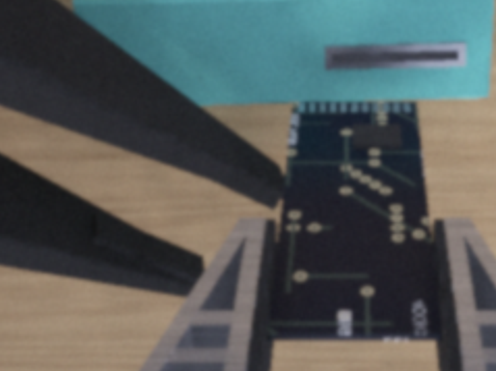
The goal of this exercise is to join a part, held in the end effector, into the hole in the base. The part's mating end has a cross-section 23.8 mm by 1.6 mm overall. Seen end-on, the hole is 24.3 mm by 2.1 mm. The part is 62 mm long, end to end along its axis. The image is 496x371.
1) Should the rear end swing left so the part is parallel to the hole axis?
No
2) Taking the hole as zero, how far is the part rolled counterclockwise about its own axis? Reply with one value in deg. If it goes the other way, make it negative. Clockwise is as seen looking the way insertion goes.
-0.5
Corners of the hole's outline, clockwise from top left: (331, 53), (459, 50), (458, 60), (332, 63)
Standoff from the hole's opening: 3 mm
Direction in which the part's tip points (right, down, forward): [0.00, -0.48, 0.88]
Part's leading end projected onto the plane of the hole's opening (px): (354, 98)
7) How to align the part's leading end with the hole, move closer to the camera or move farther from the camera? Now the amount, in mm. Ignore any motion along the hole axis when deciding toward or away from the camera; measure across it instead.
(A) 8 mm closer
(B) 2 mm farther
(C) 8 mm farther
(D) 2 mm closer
A
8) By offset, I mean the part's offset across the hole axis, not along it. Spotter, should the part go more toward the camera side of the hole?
Yes
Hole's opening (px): (395, 56)
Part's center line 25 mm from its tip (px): (354, 180)
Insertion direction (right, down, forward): [-0.04, -0.43, 0.90]
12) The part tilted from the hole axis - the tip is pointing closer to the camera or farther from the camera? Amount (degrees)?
2.7 deg closer
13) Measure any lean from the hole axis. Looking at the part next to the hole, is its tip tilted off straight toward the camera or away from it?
Its tip is tilted off toward the camera.
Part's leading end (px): (354, 104)
